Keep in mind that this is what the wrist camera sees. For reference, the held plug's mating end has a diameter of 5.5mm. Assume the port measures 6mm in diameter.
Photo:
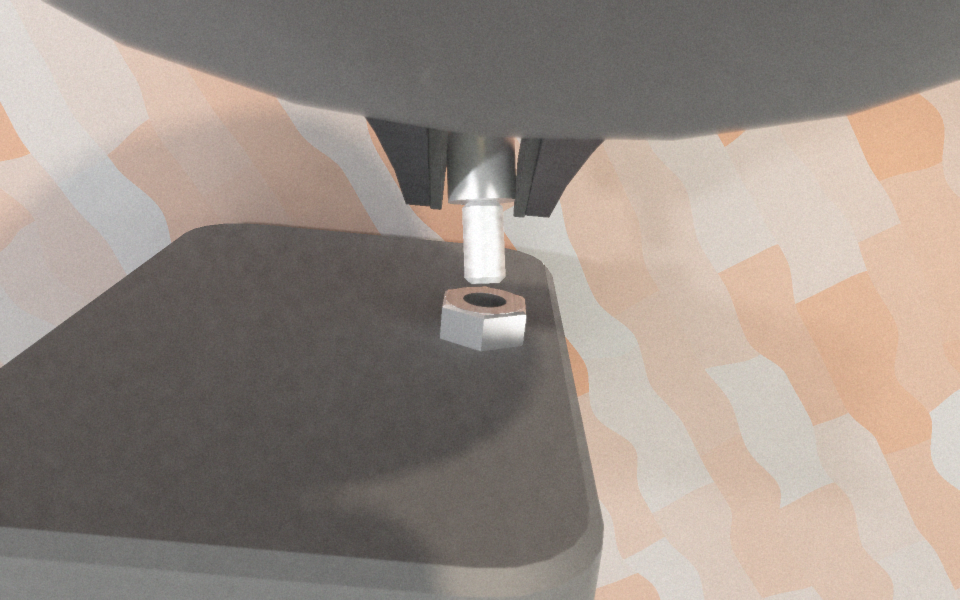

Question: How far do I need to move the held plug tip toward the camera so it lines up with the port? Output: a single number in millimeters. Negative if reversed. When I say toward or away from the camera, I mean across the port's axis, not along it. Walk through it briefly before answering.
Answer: Tip at x=485, y=283, port at x=484, y=300
Gap along the axis ≈ 2.9 mm
Pushed straight in, it lands at x=483, y=303
Its miss has a component of 3.6 px toward the camera
Scale that way ≈ 2.4 px/mm
Offset = 3.6 / 2.4 = 1.5 mm
=> -1.5

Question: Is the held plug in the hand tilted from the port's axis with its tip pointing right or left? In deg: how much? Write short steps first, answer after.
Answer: Tip at x=485, y=283
10 mm back along its center line: x=482, y=209
If it were straight, that would be at x=492, y=211
The difference has a component of 10.0 px left
At about 7.54 px/mm, that's 10.0 / 7.54 = 1.3 mm
Its back end leans asin(1.3 / 10) = 7° that way, so its tip points right
=> 7° right

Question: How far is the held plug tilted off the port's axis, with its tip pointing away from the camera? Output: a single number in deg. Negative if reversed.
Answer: -18

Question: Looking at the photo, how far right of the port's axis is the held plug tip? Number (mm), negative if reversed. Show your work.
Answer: Tip at x=485, y=283, port at x=484, y=300
Gap along the axis ≈ 2.9 mm
Pushed straight in, it lands at x=483, y=303
Its miss has a component of 1.2 px left
Scale that way ≈ 7.33 px/mm
Offset = 1.2 / 7.33 = 0.2 mm
=> -0.2
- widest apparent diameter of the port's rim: 43 px
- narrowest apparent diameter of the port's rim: 14 px
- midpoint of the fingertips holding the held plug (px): x=480, y=184
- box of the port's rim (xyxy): [463, 292, 506, 307]
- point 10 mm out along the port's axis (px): x=491, y=229
